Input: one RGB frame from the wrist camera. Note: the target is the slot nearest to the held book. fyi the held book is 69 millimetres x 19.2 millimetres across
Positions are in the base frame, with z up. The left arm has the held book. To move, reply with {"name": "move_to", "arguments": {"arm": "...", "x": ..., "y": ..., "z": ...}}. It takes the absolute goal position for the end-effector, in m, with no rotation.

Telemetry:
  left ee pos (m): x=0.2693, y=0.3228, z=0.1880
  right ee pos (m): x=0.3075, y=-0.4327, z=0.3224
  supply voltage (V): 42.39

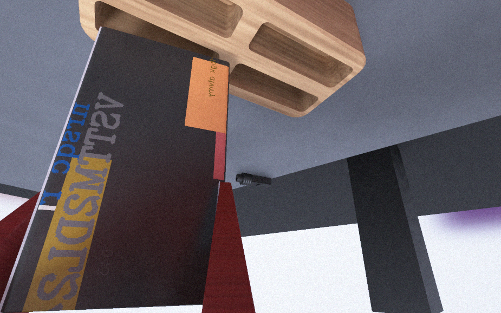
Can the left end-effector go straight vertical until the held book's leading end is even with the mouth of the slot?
{"name": "move_to", "arguments": {"arm": "left", "x": 0.2693, "y": 0.3228, "z": 0.1737}}

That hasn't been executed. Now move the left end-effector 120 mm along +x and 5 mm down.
{"name": "move_to", "arguments": {"arm": "left", "x": 0.3893, "y": 0.3228, "z": 0.1830}}
